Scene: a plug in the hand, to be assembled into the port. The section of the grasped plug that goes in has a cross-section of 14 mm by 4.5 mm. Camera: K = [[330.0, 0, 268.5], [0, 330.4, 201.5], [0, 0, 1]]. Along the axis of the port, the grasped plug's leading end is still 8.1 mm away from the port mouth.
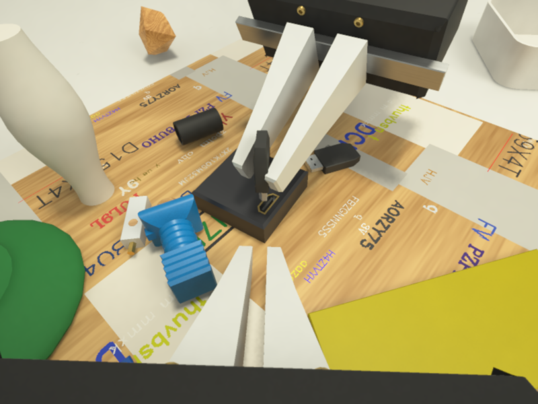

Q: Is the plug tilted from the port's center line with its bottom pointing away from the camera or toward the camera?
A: Toward
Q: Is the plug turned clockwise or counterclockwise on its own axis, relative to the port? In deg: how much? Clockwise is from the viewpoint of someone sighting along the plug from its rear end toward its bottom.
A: Counterclockwise, 29.6 deg
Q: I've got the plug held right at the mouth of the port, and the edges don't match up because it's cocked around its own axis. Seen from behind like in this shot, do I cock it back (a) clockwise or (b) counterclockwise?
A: a
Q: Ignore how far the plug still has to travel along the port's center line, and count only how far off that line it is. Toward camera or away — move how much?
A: 1.3 mm toward the camera.
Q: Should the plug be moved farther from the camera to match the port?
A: No
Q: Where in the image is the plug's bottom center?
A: (263, 192)
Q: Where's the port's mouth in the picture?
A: (267, 202)
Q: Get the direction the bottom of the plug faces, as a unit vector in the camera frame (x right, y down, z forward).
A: [0.02, 0.69, 0.73]
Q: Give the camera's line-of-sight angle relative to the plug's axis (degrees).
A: 45.2 deg
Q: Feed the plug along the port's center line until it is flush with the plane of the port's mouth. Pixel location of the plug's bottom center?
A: (264, 201)
